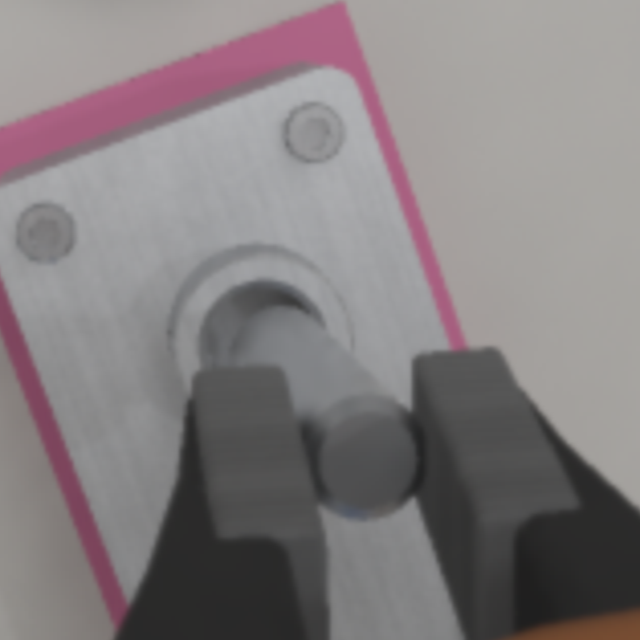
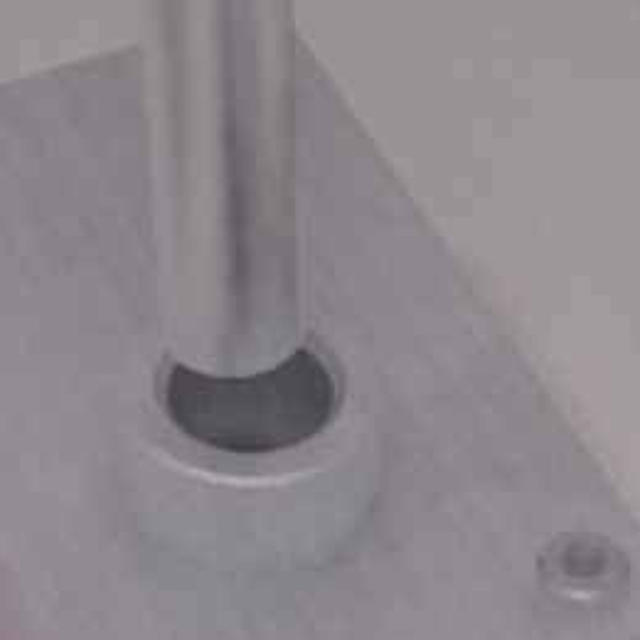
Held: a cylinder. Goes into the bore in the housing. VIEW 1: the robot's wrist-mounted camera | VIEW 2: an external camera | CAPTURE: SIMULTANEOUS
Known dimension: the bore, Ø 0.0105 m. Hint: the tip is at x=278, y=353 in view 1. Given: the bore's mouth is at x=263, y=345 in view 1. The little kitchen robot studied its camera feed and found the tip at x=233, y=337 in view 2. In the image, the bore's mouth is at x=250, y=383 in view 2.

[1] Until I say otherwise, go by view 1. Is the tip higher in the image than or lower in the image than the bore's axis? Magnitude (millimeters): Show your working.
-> Tip at x=278, y=353, bore at x=263, y=345
Gap along the axis ≈ 3.9 mm
Pushed straight in, it lands at x=274, y=347
Its miss has a component of 2.2 px down in the image
Scale that way ≈ 10.76 px/mm
Offset = 2.2 / 10.76 = 0.2 mm
Answer: lower, 0.2 mm
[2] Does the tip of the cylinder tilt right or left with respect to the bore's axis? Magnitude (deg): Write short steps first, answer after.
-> Tip at x=278, y=353
30 mm back along its center line: x=329, y=415
If it were straight, that would be at x=312, y=416
The difference has a component of 17.4 px right
At about 13.02 px/mm, that's 17.4 / 13.02 = 1.3 mm
Its back end leans asin(1.3 / 30) = 2° that way, so its tip points left
Answer: left, 2 degrees
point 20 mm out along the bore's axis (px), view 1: x=282, y=382
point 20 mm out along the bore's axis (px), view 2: x=253, y=146
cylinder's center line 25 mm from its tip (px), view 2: x=217, y=33
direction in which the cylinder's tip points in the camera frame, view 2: [0.06, 0.77, 0.64]
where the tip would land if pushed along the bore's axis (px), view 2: x=233, y=381
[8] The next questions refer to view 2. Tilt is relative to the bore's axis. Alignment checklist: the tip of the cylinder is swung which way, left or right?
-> right
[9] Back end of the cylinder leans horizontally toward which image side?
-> Left
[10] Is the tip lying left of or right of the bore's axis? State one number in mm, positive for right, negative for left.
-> -1.1
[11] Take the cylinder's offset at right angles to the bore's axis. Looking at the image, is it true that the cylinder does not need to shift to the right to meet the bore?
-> No
